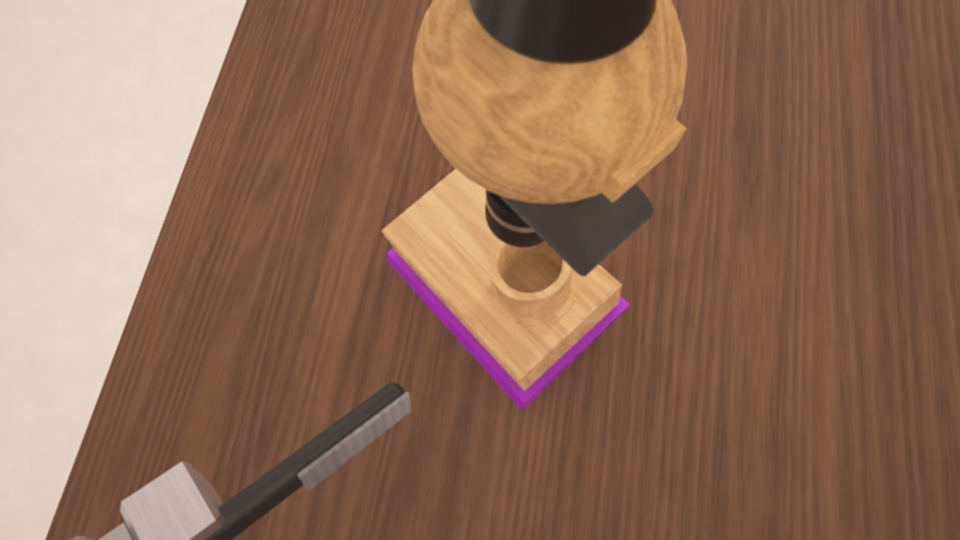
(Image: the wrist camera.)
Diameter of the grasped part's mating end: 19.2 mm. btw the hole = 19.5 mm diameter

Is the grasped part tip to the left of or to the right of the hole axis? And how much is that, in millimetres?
0.5 mm right
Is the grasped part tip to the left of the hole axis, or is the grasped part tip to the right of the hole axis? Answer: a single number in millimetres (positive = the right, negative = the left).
0.5
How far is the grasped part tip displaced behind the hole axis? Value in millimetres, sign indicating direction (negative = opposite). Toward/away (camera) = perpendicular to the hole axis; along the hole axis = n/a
2.6
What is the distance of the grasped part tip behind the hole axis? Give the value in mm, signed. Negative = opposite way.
2.6
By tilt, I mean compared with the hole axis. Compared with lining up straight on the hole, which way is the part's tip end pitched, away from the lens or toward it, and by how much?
Away from the lens, 6°
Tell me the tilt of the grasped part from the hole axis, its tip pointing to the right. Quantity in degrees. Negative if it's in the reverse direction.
-9
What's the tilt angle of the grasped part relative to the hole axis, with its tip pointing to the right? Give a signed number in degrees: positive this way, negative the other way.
-9
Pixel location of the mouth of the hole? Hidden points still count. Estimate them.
(529, 261)
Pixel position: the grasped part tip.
(522, 214)
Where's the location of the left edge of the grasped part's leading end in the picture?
(487, 219)
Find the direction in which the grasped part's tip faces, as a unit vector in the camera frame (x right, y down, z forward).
[0.00, 0.33, 0.95]
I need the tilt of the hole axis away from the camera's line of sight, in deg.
24
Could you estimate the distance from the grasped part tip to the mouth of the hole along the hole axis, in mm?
24.4
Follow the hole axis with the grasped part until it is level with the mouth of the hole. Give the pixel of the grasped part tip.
(529, 253)
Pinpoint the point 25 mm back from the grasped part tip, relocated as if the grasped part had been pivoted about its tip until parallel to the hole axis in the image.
(511, 158)
